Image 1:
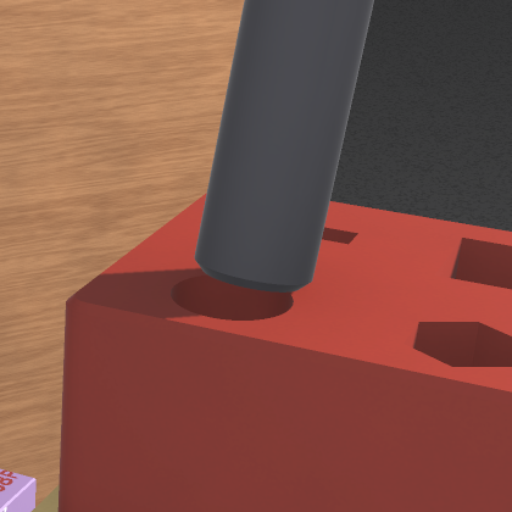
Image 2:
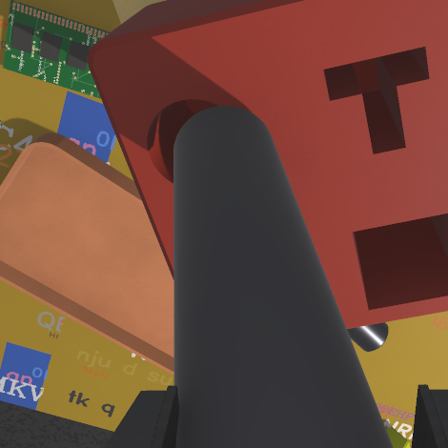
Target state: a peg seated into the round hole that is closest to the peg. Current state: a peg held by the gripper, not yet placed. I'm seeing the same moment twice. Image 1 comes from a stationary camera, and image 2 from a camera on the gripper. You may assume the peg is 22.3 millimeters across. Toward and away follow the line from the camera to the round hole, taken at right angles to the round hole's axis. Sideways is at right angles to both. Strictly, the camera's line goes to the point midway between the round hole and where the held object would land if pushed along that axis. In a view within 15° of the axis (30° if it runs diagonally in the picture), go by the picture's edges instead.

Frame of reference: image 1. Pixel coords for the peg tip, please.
(251, 278)
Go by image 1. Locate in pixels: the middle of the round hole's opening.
(231, 296)
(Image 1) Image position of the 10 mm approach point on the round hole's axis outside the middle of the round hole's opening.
(236, 245)
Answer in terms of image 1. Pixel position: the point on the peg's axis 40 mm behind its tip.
(295, 63)
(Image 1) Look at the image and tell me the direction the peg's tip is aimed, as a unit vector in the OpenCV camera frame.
[-0.16, 0.94, 0.29]
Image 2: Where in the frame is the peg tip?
(223, 149)
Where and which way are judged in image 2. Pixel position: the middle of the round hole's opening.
(196, 146)
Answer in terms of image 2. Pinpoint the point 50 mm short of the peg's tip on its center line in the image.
(249, 283)
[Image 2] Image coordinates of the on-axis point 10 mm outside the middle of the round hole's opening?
(189, 164)
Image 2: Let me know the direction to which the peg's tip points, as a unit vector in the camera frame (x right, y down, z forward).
[-0.19, -0.46, 0.87]
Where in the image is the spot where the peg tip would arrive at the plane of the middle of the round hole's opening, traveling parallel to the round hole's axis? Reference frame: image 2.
(224, 146)
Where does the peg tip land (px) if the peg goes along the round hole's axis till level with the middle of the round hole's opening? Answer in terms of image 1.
(250, 287)
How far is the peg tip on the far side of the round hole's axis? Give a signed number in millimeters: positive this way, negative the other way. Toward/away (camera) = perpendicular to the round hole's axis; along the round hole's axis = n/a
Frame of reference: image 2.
-2.3
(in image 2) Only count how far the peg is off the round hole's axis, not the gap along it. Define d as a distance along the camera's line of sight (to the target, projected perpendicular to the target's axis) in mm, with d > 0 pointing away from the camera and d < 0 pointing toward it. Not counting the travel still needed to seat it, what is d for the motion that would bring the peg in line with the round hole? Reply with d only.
2.3
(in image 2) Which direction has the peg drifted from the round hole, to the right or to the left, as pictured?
It has drifted to the right.
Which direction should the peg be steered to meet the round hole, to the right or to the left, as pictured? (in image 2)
It should be steered to the left.
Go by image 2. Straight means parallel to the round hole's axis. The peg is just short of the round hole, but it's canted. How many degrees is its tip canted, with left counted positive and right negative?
+10.4°
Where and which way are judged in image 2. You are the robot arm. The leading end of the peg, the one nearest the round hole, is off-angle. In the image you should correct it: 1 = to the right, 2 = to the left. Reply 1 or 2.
1
